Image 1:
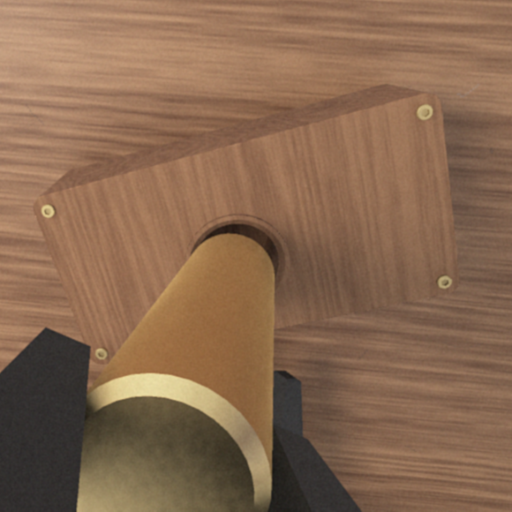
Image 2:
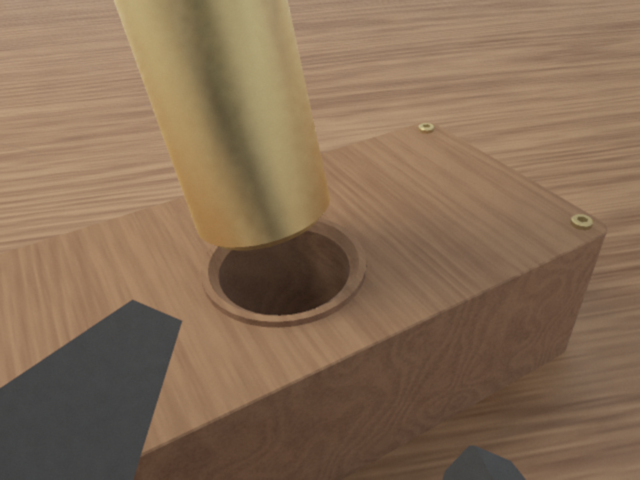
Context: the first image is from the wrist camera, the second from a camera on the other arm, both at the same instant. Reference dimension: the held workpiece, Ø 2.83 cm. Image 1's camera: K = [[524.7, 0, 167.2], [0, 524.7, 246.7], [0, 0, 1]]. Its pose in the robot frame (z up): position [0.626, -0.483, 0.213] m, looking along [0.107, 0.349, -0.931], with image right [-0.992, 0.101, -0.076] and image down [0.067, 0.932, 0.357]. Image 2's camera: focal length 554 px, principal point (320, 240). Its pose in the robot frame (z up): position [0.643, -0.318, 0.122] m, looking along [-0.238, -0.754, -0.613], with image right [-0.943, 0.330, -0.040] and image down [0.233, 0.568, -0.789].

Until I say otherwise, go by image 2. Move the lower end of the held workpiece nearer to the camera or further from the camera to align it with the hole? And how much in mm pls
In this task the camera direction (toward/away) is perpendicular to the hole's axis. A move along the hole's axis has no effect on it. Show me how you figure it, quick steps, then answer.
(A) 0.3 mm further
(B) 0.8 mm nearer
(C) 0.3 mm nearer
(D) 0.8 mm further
Image 2: leading end at (265, 219), hole at (283, 261)
Image 1: leading end at (230, 275), hole at (237, 265)
Let g be the gap along the axis, d the offset away from image 2's camera, and s the offset to the right in image 2
s ≈ -2.8 mm
In image 2 it looks 9.2 mm out along the axis: 0.77 g + 0.64 d + 0.01 s = 9.2
In image 1 it looks 3.0 mm out along the axis: 0.39 g - 0.89 d + 0.24 s = 3.0
Solving: g = 11.3 mm, d = 0.8 mm
Answer: B
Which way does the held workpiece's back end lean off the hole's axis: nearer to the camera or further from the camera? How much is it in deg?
Further, 9°
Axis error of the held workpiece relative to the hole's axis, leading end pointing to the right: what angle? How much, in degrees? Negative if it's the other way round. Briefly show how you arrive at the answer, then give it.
Leading end at (265, 219)
30 mm back along its center line: (225, 76)
If it were straight, that would be at (248, 80)
The difference has a component of 23.8 px to the left
At about 5.61 px/mm, that's 23.8 / 5.61 = 4.2 mm
Its back end leans asin(4.2 / 30) = 8° that way, so its leading end points to the right
Answer: 8
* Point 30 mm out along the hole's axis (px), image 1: (241, 304)
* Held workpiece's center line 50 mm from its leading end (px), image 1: (212, 325)
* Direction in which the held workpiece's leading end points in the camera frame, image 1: [0.20, -0.19, 0.96]
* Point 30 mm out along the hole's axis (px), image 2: (270, 139)
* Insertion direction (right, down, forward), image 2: [0.04, 0.79, 0.61]
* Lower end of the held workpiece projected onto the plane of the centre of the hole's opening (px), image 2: (270, 260)
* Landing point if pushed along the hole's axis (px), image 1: (229, 261)
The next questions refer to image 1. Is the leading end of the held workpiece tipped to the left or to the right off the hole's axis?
Right
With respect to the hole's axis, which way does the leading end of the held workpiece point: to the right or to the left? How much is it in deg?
Right, 6°
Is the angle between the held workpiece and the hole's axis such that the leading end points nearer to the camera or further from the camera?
Further
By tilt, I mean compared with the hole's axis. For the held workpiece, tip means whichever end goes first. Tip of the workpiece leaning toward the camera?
No
